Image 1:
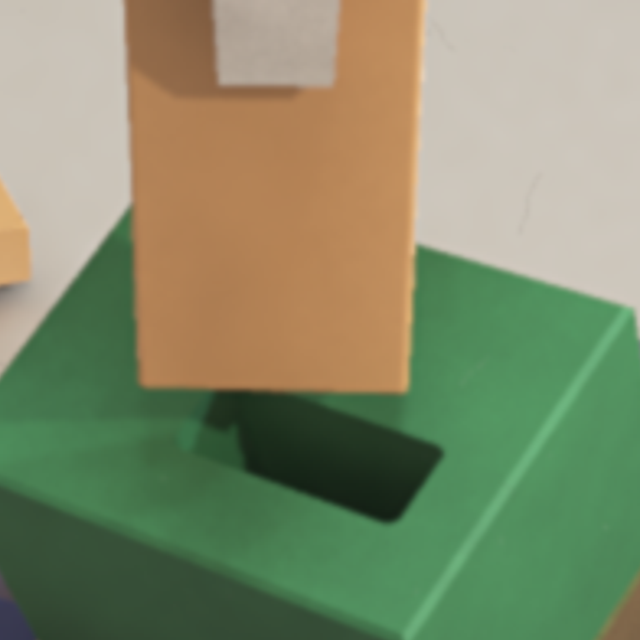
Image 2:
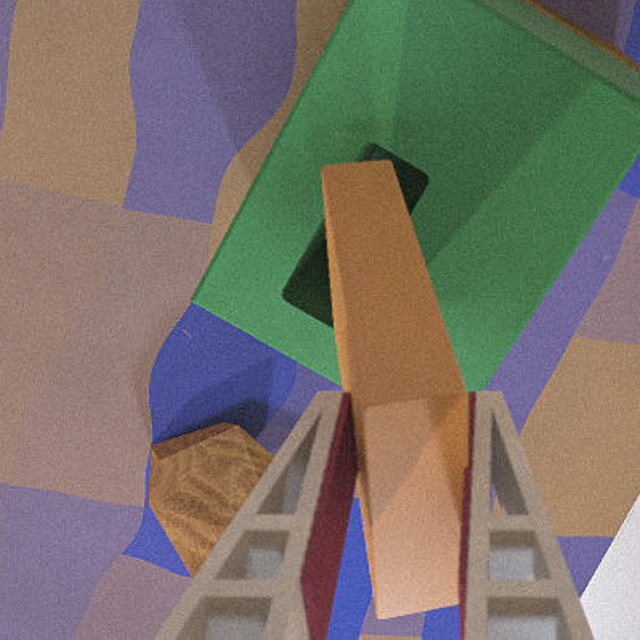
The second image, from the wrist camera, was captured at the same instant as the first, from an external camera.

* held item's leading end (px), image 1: (274, 366)
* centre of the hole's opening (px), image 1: (305, 446)
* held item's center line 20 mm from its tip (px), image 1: (275, 257)
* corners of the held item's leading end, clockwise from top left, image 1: (148, 339), (409, 345), (406, 394), (138, 387)
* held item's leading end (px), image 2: (362, 251)
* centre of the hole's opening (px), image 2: (353, 238)
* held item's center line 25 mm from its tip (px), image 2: (376, 314)
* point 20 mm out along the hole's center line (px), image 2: (333, 267)
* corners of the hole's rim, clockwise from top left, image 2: (367, 138), (432, 177), (340, 332), (278, 297)
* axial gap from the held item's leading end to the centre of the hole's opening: 15.0 mm
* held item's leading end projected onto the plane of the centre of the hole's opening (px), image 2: (375, 231)
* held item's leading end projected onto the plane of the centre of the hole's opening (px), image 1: (294, 422)

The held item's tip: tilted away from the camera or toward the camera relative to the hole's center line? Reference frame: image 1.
toward

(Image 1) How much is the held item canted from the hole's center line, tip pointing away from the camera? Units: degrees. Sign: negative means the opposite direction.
-14

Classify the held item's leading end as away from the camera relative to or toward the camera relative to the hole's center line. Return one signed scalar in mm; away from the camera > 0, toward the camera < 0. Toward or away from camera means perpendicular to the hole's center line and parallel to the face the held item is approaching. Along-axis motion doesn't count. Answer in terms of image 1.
5.7

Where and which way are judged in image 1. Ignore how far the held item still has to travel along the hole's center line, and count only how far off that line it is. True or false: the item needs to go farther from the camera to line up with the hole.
False

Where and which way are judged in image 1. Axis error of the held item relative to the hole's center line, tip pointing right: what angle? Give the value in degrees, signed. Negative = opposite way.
-17

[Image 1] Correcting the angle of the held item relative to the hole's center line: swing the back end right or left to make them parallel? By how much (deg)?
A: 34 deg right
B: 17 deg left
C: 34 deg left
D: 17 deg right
B

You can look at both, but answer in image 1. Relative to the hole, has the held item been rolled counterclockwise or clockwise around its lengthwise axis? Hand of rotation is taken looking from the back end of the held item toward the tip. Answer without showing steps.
counterclockwise

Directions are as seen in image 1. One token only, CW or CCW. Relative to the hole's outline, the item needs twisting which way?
CW

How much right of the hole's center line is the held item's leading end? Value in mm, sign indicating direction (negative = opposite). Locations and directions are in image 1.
-0.4

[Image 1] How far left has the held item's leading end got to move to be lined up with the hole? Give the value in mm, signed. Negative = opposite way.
-0.4

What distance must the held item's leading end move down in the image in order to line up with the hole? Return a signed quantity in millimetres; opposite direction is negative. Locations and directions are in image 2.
2.1

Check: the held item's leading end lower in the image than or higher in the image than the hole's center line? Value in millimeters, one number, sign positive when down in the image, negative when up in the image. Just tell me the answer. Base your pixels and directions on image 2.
-2.1

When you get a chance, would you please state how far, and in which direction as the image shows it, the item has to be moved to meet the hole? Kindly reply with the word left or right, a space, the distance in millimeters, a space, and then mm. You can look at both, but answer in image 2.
left 5.4 mm

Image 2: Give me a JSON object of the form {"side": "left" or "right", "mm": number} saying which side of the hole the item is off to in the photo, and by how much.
{"side": "right", "mm": 5.4}
